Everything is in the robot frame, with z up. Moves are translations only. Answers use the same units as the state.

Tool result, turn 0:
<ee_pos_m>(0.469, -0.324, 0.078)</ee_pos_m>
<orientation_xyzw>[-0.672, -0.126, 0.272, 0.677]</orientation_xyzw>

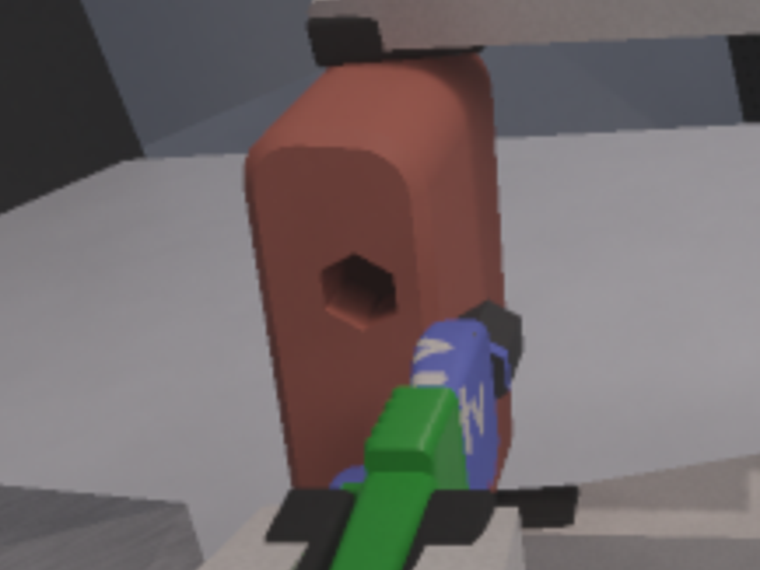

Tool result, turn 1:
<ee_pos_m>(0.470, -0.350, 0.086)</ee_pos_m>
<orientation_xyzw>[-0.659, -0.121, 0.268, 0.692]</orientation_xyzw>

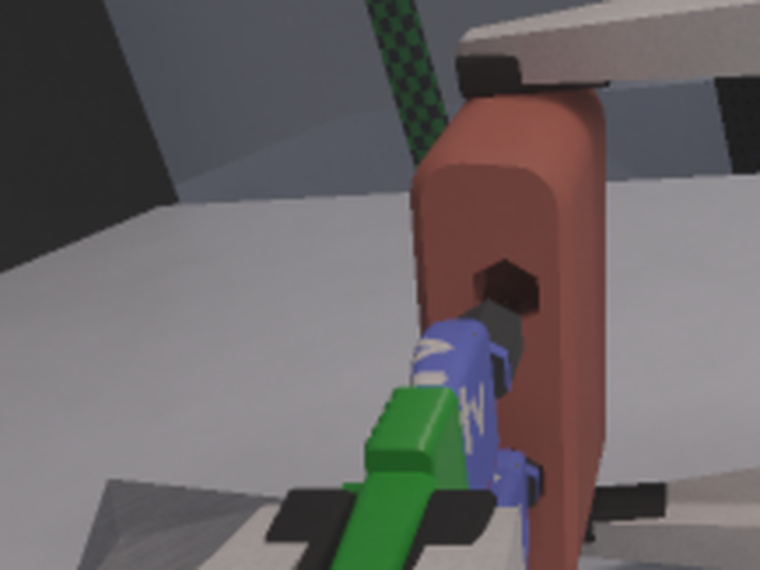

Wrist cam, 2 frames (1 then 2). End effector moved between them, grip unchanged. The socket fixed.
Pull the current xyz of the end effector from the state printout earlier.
(0.470, -0.350, 0.086)
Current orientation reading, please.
[-0.659, -0.121, 0.268, 0.692]
